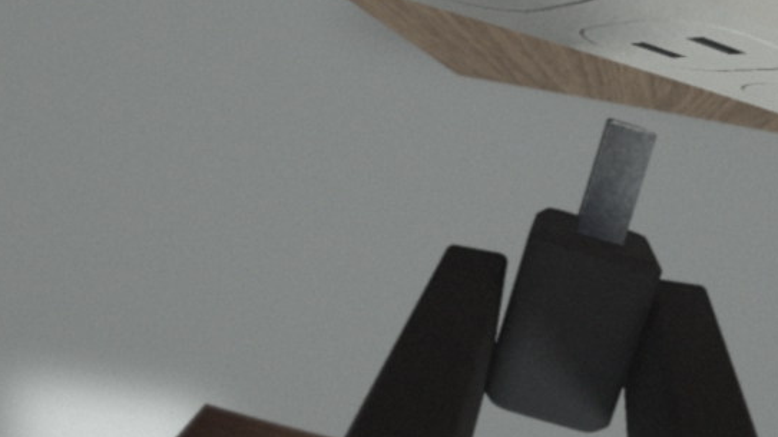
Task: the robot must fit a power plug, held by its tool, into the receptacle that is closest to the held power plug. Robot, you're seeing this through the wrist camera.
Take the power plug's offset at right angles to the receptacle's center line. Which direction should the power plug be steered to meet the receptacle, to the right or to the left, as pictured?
It should be steered to the right.

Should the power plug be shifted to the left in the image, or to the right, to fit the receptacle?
It should be shifted to the right.

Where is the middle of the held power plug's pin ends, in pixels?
(630, 124)

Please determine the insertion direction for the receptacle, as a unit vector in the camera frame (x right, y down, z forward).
[0.19, -0.98, 0.07]

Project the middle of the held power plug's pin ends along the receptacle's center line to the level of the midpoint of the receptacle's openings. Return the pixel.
(646, 40)

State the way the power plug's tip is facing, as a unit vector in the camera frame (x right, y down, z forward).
[0.29, -0.96, -0.04]

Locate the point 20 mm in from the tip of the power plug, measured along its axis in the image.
(588, 261)

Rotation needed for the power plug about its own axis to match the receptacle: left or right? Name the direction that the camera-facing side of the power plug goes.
Right

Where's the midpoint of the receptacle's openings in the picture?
(686, 48)

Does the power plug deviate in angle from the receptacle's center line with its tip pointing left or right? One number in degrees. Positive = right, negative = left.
+7

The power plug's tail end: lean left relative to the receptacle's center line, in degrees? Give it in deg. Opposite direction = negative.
+7

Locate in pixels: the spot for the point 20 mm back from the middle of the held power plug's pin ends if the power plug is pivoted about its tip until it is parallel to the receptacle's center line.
(603, 267)

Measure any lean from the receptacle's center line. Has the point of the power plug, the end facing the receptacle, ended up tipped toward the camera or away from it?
Toward the camera

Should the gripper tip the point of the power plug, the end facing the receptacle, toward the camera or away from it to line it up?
Away from it

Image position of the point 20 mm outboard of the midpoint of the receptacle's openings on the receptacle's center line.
(661, 189)
